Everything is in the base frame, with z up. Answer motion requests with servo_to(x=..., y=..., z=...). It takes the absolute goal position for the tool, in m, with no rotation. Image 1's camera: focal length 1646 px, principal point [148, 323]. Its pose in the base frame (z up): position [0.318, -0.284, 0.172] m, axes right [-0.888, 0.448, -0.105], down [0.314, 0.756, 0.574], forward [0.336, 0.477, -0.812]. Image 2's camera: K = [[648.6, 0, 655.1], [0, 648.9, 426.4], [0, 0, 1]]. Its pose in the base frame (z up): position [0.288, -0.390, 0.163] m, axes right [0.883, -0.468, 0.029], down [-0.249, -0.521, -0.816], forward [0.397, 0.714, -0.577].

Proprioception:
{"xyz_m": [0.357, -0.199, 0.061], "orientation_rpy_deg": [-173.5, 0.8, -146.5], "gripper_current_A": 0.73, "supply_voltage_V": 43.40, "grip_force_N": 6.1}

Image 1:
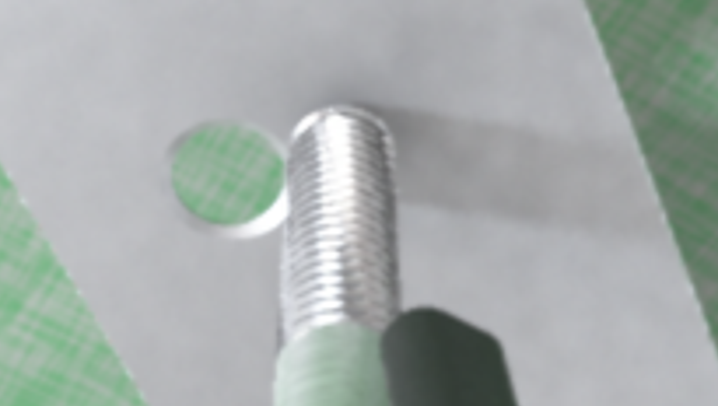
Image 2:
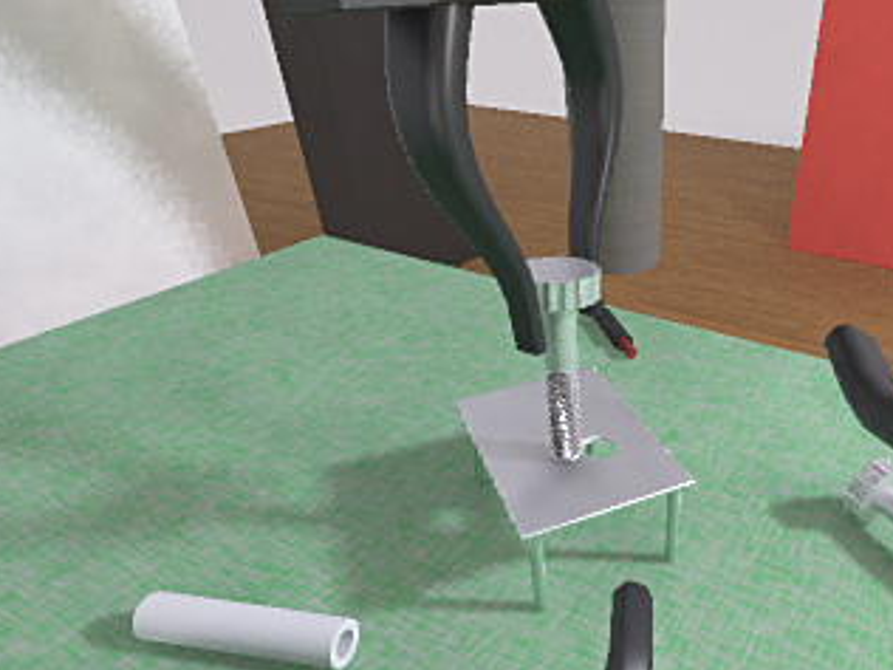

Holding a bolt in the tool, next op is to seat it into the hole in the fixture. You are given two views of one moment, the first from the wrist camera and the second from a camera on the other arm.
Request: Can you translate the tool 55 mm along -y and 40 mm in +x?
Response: servo_to(x=0.397, y=-0.254, z=0.061)
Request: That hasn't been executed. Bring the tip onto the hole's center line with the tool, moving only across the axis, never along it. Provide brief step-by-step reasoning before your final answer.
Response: Now at [0.357, -0.199, 0.061]
Move by [0.013, -0.001, 0.000]
x: 0.357 + 0.013 = 0.370
y: -0.199 - 0.001 = -0.200
z: 0.061 + 0.000 = 0.061
Answer: servo_to(x=0.370, y=-0.200, z=0.061)
